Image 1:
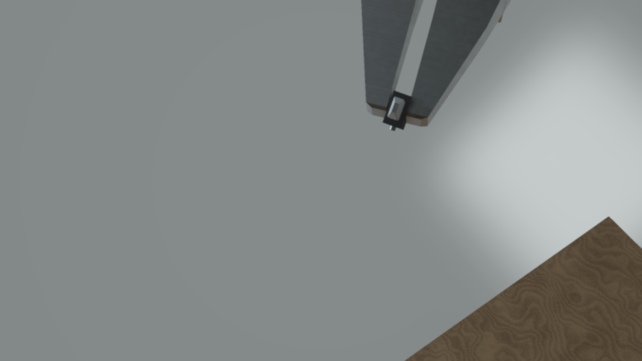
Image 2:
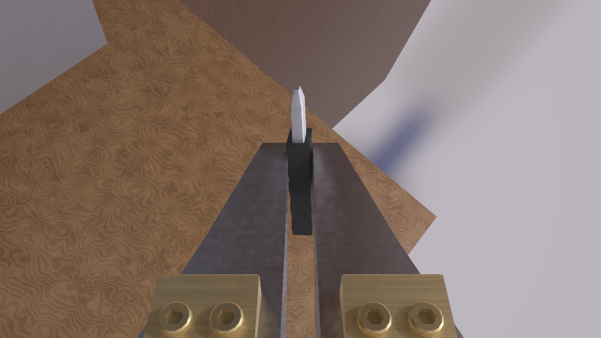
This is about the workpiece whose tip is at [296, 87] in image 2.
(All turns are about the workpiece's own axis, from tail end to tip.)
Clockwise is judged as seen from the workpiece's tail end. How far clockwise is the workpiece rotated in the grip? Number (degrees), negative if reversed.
-5.7
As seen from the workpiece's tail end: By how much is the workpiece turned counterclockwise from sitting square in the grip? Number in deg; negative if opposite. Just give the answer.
+5.7
